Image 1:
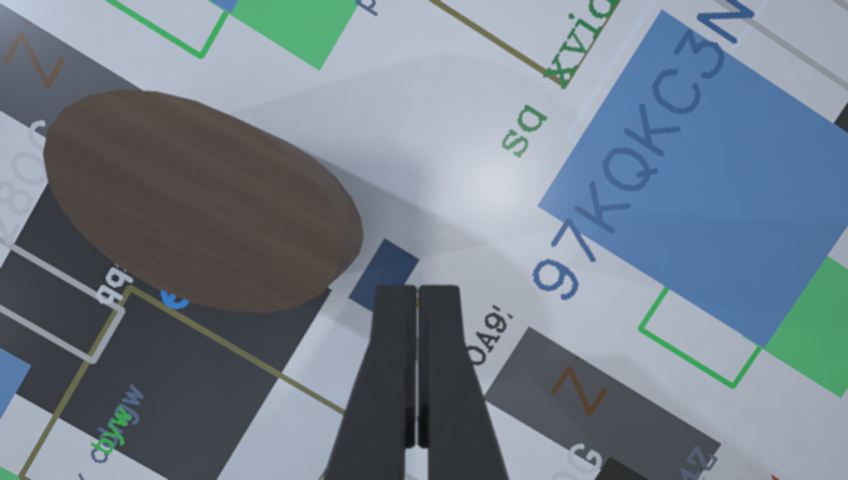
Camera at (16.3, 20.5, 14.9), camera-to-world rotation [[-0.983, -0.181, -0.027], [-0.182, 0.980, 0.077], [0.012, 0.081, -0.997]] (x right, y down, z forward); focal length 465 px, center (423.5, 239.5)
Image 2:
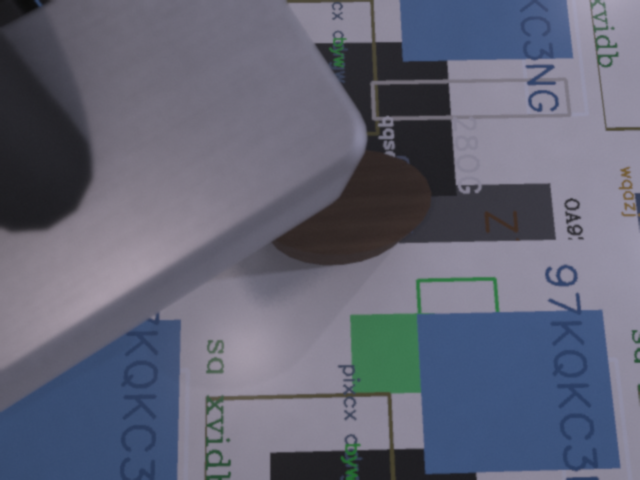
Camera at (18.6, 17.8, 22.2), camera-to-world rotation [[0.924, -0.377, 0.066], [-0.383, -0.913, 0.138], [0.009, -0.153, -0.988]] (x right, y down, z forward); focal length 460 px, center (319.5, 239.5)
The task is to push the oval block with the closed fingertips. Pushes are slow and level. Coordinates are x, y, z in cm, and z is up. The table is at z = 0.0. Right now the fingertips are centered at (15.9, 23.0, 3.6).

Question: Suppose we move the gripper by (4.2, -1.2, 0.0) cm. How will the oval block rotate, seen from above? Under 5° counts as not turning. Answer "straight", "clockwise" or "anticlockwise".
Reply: straight

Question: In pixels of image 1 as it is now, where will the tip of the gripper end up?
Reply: (257, 227)

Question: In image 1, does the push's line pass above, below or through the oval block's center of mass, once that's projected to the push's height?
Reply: Through it

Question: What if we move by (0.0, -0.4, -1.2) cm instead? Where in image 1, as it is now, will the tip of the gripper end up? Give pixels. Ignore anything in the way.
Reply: (420, 280)
